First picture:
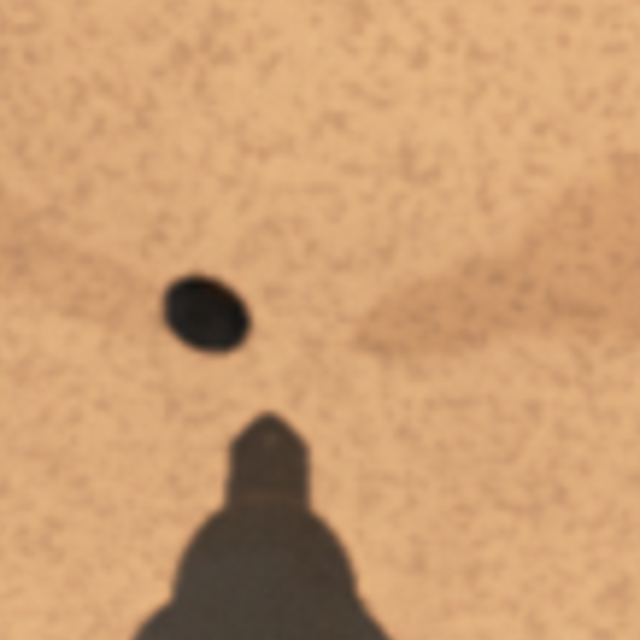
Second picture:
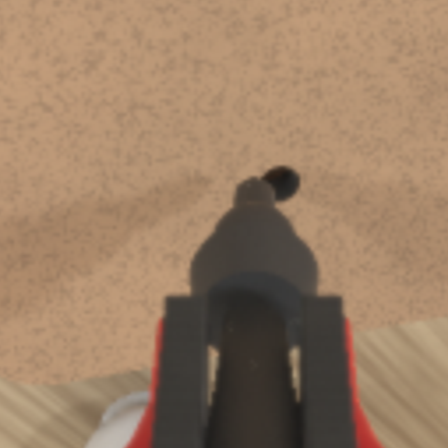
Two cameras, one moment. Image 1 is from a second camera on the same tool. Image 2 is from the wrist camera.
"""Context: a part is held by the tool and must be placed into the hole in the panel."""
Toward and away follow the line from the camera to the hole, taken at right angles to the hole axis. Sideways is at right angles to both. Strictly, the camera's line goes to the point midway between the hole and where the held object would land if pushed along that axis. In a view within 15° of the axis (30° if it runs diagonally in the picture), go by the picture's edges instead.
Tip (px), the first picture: (269, 426)
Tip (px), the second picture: (254, 184)
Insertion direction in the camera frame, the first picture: [0.25, -0.74, 0.62]
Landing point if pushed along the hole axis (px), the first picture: (292, 373)
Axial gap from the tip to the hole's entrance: 7 mm
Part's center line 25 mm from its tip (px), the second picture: (254, 271)
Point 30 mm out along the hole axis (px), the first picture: (81, 570)
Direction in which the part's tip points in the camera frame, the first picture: [0.00, -0.78, 0.63]
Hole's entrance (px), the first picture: (206, 315)
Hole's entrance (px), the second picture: (279, 184)
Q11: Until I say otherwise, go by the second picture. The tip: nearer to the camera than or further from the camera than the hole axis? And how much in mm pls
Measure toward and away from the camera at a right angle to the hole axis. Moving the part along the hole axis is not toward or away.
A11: 7 mm nearer
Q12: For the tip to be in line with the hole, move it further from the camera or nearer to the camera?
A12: Further
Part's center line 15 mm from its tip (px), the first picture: (266, 560)
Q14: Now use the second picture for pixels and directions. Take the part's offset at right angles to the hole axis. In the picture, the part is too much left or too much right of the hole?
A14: Too much left
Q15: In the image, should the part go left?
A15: No
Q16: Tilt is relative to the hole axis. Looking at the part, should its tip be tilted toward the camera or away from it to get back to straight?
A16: toward
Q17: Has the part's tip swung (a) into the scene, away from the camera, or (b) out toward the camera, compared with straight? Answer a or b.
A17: a
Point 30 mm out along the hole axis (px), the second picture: (330, 292)
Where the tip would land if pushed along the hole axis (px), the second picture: (244, 162)
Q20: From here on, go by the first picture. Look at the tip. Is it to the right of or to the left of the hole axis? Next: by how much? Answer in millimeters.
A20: 8 mm right
